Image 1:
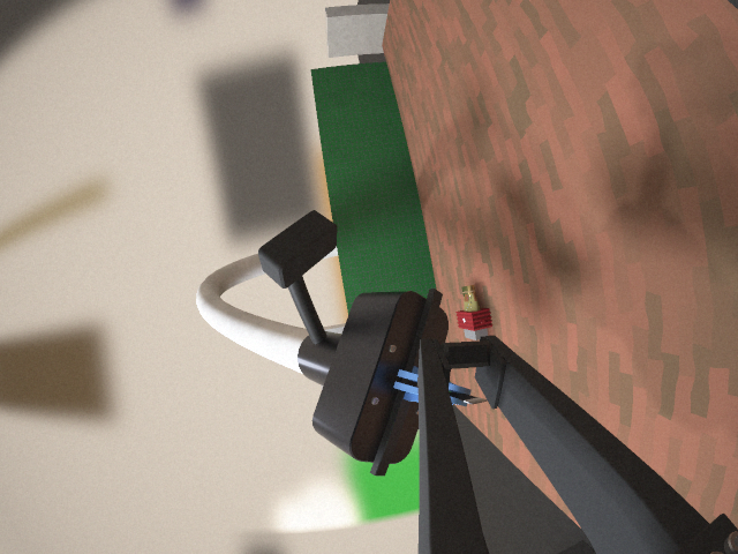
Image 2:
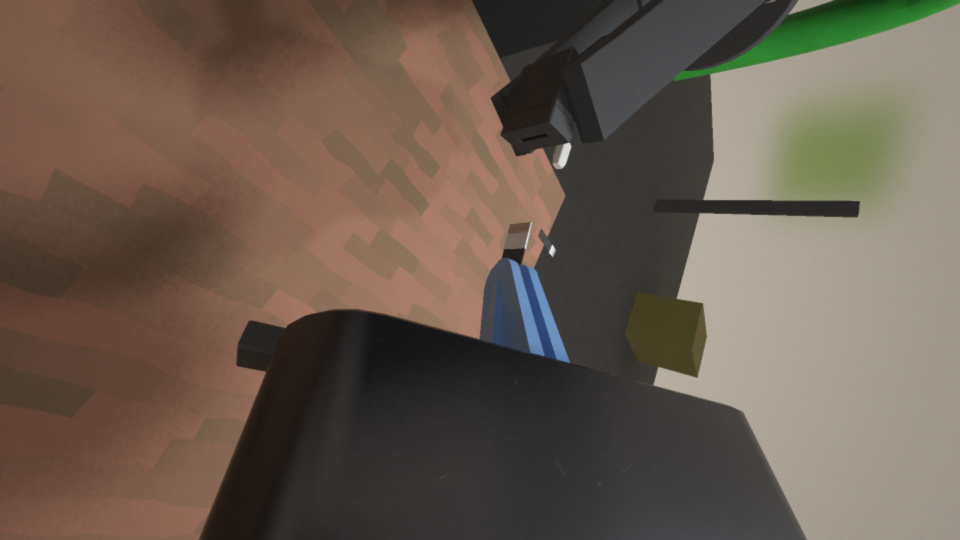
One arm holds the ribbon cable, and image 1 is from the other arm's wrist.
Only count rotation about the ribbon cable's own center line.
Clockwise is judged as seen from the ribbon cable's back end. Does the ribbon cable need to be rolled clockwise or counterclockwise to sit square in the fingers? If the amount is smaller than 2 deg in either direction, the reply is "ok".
Counterclockwise

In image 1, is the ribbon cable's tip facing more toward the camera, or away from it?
Toward

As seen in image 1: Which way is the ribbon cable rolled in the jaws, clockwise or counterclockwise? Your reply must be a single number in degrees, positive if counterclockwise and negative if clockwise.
24
